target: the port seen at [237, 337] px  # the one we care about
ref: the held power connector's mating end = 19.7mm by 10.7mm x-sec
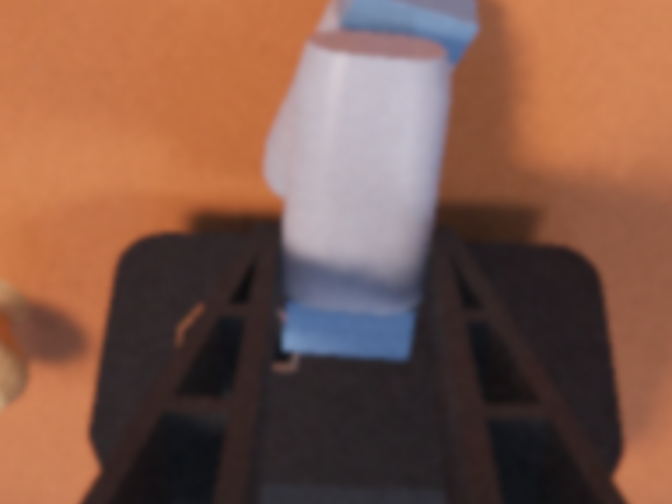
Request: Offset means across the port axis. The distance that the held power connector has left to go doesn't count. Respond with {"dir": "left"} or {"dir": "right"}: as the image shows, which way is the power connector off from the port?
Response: {"dir": "right"}

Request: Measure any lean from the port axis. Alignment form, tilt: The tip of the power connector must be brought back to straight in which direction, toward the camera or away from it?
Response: The tip must be brought back 26° away from the camera.

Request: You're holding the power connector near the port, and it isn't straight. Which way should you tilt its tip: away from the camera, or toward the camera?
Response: away

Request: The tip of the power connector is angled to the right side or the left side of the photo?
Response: It is angled to the left side.

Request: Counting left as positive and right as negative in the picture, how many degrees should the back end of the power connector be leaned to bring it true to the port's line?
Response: 5°

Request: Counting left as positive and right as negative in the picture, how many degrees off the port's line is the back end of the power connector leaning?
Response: -5°

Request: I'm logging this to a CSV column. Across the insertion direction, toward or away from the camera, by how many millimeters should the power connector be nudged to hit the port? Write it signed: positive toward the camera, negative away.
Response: -9
